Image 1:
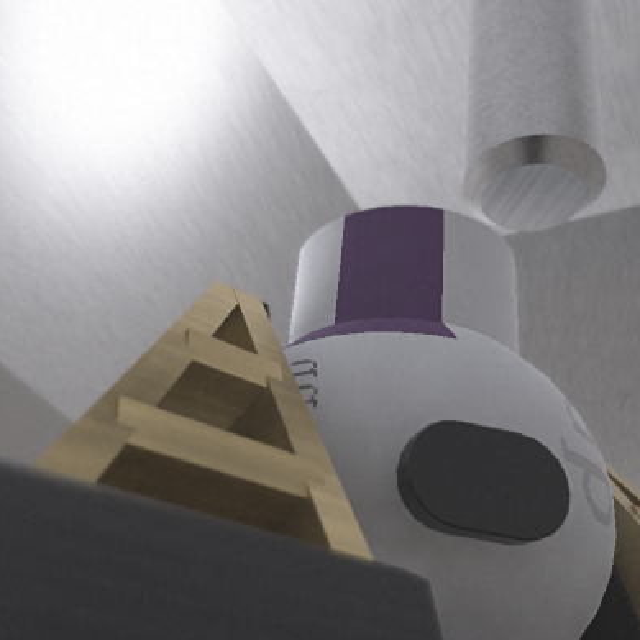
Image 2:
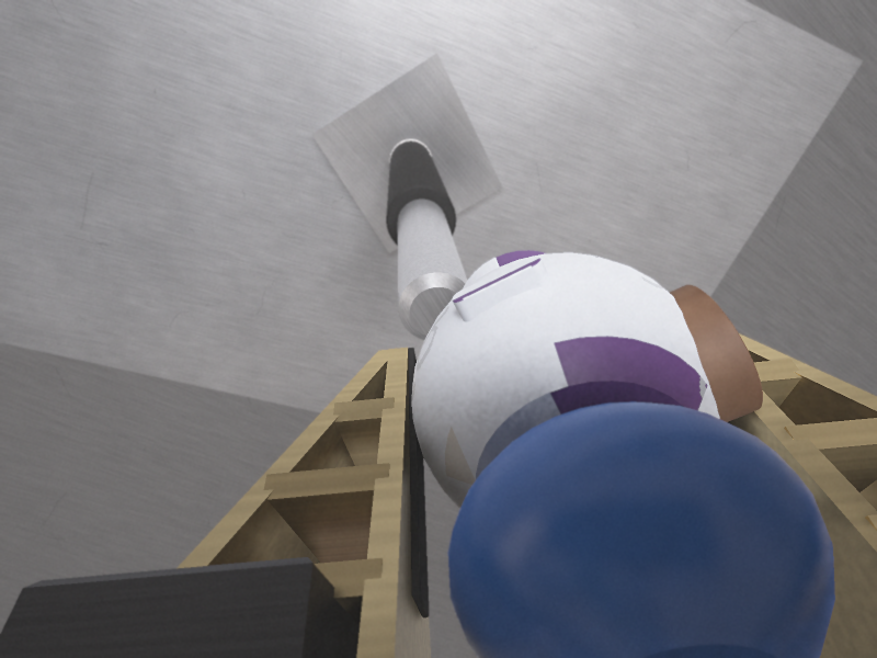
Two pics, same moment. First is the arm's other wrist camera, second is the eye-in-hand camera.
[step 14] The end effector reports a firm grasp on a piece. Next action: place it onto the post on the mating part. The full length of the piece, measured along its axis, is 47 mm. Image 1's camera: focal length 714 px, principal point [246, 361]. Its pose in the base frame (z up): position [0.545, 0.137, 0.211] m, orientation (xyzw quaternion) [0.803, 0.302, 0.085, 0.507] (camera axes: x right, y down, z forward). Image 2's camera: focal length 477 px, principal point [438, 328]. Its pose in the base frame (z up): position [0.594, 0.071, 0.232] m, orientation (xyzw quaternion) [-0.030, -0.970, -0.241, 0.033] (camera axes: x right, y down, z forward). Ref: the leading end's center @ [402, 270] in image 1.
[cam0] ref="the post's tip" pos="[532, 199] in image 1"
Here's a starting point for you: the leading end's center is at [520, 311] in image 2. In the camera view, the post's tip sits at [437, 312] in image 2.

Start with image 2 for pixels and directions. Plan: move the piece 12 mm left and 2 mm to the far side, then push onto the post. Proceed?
Not yet. Tilt the piece's tail end 3 degrees right and 2 degrees to the far side, pivoting on its leading end. Then make that move, and guide it straight on.
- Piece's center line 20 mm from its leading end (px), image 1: [391, 500]
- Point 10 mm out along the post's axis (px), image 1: [534, 286]
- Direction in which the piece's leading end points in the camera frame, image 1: [0.13, -0.89, 0.43]
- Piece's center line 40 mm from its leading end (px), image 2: [629, 575]
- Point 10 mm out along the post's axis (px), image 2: [442, 342]
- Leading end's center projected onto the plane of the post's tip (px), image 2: [503, 280]
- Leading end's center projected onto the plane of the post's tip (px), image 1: [411, 167]
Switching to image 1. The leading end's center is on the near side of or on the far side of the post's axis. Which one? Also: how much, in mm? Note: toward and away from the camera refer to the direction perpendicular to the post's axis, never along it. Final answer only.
Near side, 5 mm
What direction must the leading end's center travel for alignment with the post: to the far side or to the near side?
Far side
